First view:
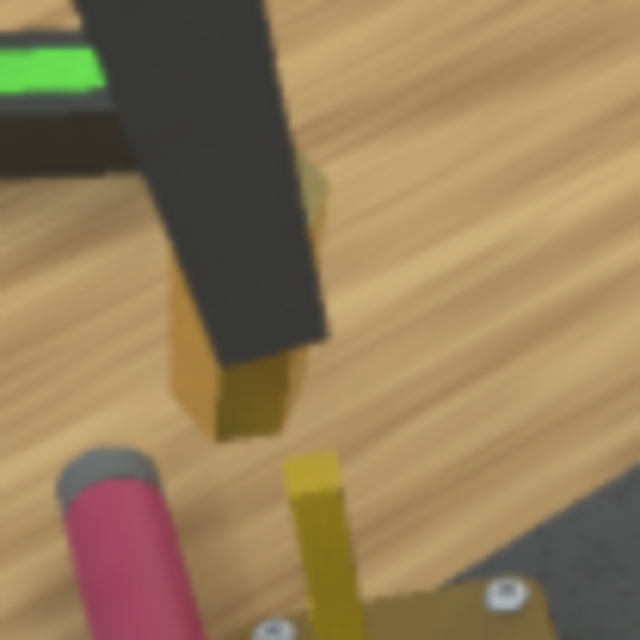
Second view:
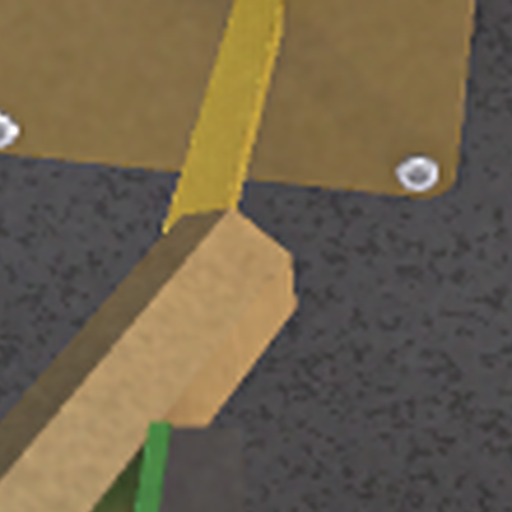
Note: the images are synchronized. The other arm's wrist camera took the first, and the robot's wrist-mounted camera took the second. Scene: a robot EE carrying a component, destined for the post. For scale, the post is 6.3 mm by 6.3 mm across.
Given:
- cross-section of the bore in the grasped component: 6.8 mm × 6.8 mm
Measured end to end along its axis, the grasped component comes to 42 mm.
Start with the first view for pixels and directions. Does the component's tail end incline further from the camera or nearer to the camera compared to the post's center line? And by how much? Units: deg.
23° nearer
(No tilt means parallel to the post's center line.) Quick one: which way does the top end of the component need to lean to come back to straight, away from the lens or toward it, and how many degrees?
Away from the lens, 23°
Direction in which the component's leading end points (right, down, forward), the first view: [-0.17, 0.34, 0.92]
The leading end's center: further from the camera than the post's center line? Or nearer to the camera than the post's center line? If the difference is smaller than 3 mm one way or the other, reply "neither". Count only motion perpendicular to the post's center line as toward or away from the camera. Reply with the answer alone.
Further
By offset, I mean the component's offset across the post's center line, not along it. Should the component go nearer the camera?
Yes
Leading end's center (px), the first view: (237, 387)
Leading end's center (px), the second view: (239, 260)
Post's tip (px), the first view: (312, 472)
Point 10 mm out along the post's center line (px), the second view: (175, 308)
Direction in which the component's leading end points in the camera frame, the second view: [0.48, -0.55, 0.68]
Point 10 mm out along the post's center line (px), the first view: (300, 409)
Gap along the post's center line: 9 mm
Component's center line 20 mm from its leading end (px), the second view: (133, 390)
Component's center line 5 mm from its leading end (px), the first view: (239, 367)
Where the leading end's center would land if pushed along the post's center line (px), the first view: (249, 443)
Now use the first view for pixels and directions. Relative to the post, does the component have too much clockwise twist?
No.
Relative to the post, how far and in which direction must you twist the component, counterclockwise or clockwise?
Twist it 4° clockwise.
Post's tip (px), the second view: (192, 250)
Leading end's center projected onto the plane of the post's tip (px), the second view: (251, 209)
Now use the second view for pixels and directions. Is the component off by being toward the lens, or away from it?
Toward the lens, 8 mm.
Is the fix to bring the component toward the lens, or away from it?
Away from the lens, 8 mm.
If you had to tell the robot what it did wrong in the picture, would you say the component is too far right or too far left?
I'd say it's too far right.
